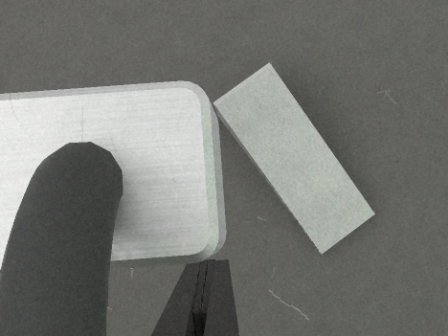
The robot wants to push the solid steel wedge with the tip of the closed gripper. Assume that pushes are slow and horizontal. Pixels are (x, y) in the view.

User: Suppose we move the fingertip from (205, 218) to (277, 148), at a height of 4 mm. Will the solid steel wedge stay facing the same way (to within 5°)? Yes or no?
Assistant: Yes
